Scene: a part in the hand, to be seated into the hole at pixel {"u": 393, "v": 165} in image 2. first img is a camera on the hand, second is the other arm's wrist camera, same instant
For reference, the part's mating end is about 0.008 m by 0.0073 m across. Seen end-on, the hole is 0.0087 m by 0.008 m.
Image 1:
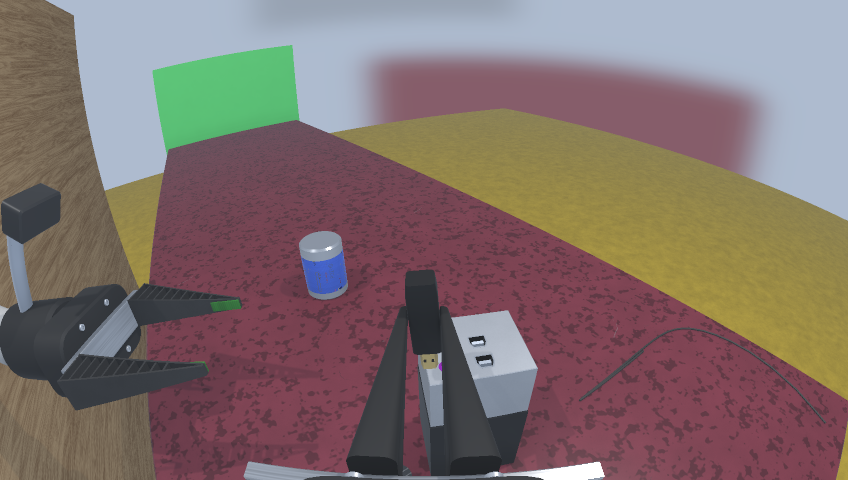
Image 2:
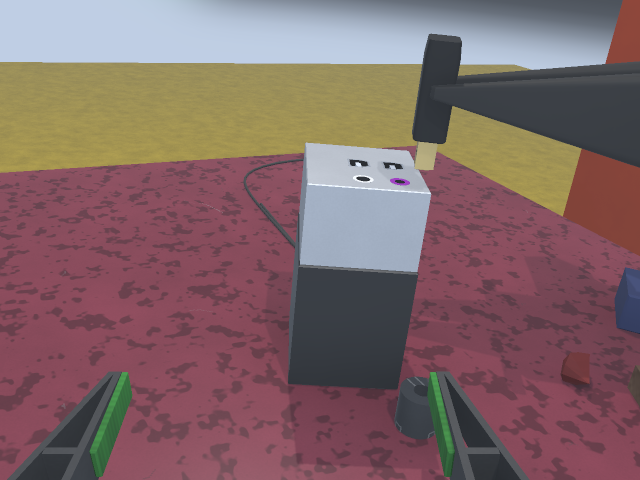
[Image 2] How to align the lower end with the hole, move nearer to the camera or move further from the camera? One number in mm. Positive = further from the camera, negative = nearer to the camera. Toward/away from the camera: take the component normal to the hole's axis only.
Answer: 27.6
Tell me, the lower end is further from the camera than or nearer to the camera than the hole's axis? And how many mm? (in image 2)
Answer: Nearer, 27.6 mm
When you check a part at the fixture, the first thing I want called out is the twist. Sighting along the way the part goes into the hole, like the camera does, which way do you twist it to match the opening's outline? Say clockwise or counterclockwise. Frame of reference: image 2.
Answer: counterclockwise
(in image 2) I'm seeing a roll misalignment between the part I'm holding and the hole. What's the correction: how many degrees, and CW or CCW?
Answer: 8° CCW
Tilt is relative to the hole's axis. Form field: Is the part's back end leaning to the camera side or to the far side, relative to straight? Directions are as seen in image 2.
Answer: The back end leans 4° to the camera side.
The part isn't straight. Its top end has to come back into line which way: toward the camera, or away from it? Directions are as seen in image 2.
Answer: away
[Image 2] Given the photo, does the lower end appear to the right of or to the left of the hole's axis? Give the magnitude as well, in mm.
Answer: Right, 12.4 mm
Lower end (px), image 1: [429, 363]
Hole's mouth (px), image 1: [485, 360]
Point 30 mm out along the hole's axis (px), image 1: [489, 316]
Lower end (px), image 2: [423, 166]
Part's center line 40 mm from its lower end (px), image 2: [440, 63]
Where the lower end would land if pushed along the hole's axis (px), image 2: [419, 191]
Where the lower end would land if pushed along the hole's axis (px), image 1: [430, 378]
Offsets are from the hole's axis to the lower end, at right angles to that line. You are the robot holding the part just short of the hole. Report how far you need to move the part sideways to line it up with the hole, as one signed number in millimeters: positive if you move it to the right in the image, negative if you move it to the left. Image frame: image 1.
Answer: +27.1 mm
